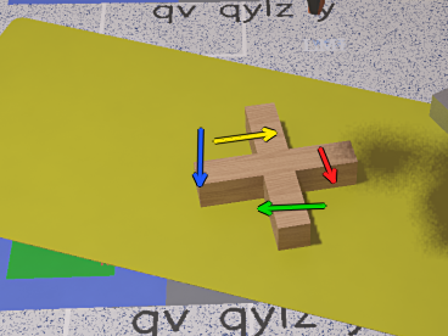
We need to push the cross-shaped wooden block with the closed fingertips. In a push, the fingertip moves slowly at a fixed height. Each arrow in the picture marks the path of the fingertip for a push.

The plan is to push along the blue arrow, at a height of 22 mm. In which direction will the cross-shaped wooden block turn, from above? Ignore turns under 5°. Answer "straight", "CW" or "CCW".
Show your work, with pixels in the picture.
The push goes from (200, 129) to (199, 184).
In the picture, it goes mostly down.
The center of mass is at (276, 173). Projected to the push's height, it's at (276, 167).
The push's line passes left of the center of mass.
Pushing down, left of the center of mass, turns it counterclockwise.
Answer: CCW
